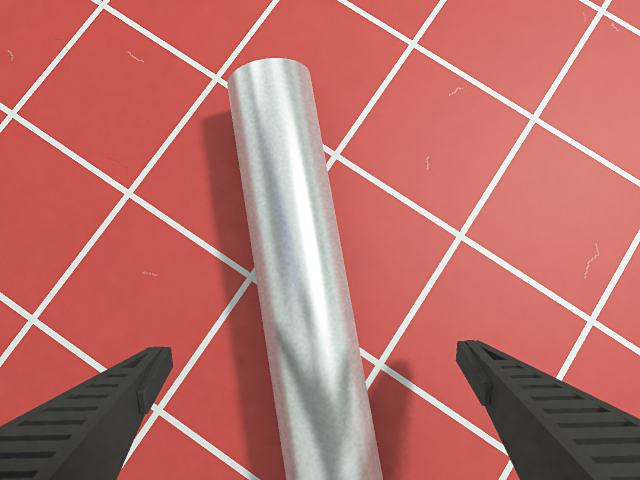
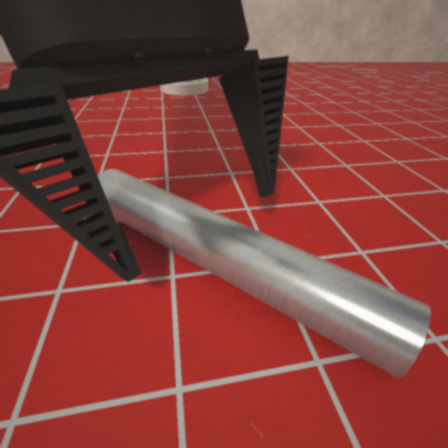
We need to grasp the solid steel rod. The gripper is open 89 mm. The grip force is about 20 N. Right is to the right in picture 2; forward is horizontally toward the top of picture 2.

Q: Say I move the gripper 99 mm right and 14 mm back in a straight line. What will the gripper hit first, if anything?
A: The solid steel rod
